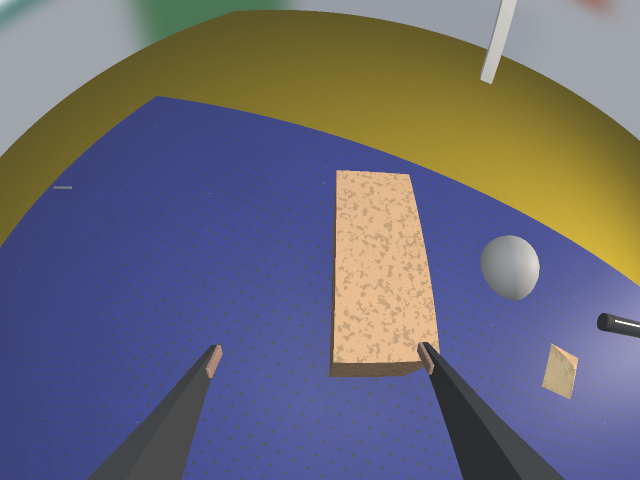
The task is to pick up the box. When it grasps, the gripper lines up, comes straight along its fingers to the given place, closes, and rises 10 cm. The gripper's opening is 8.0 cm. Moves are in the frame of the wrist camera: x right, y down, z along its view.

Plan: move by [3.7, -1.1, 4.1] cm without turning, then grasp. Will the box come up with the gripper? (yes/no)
yes

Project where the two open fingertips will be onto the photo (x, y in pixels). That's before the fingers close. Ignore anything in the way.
[313, 304] and [453, 297]

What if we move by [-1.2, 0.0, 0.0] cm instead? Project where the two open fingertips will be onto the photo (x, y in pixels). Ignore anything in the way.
[195, 346] and [388, 348]

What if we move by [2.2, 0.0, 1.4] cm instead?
[279, 340] and [450, 331]

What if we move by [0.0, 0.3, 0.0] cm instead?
[222, 356] and [416, 353]

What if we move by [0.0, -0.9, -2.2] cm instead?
[198, 349] and [440, 345]

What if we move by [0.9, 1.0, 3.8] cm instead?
[262, 341] and [409, 337]

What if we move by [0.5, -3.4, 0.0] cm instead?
[228, 267] and [433, 264]
